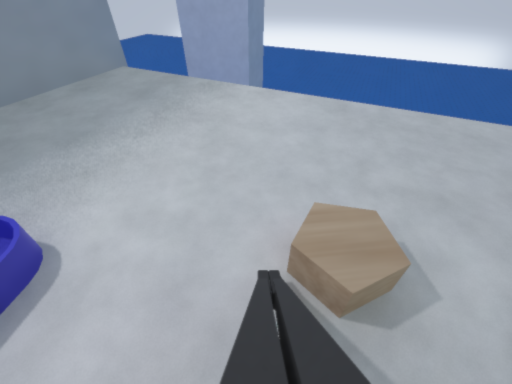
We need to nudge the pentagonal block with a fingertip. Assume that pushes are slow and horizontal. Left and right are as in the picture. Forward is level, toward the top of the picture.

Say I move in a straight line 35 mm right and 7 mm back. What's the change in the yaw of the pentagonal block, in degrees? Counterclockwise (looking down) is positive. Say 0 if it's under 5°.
18

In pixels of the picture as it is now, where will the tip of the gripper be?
(322, 286)

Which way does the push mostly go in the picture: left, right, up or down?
right

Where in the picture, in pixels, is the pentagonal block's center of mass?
(341, 253)

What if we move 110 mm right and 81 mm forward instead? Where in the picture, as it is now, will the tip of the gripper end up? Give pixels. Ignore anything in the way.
(386, 195)

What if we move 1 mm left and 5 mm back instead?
(267, 284)
